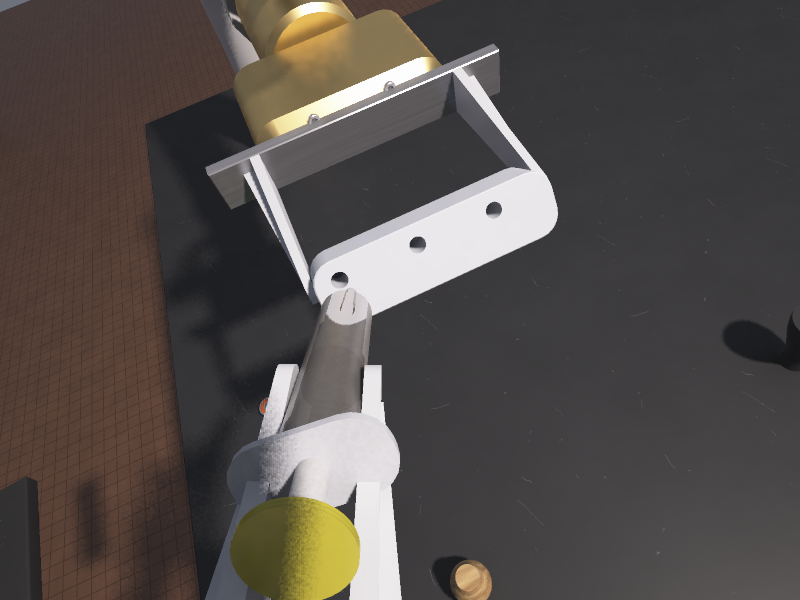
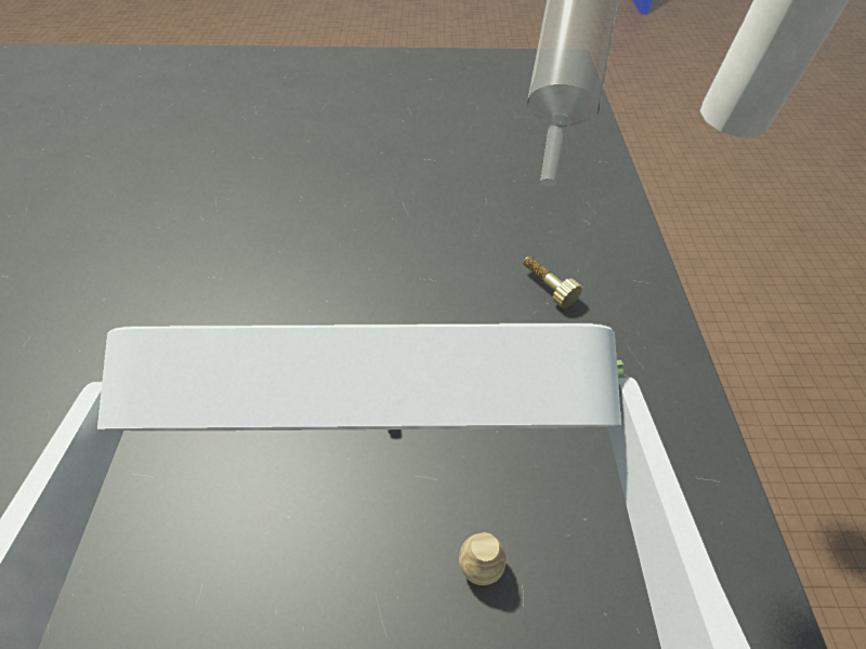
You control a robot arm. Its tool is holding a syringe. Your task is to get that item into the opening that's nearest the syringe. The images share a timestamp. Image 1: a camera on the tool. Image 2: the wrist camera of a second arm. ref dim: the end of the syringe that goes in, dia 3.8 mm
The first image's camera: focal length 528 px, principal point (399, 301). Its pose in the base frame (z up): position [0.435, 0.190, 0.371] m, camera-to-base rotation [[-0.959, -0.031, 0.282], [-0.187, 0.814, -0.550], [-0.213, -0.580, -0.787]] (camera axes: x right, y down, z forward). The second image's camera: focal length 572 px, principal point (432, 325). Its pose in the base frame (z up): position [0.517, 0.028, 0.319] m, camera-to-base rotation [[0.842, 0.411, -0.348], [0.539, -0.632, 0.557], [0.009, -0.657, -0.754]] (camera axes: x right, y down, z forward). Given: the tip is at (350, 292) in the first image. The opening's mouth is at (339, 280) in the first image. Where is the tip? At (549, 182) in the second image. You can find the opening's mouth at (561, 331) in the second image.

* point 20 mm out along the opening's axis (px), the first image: (347, 299)
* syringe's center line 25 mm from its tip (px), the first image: (342, 331)
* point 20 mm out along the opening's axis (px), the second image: (556, 222)
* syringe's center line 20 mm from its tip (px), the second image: (567, 80)
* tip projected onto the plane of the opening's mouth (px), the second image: (556, 327)
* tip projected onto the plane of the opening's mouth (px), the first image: (340, 268)

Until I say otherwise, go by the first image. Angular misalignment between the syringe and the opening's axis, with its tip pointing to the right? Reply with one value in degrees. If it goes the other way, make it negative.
+12

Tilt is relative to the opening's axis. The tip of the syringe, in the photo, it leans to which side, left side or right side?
right

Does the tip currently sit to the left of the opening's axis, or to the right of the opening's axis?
right

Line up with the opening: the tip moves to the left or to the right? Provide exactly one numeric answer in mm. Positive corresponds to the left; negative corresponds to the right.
+1.6

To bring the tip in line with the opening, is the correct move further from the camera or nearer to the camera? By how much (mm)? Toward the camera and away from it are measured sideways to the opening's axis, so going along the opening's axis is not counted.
3.7 mm further

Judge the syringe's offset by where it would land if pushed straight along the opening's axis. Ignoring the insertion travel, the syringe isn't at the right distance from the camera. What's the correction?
Move it farther from the camera.
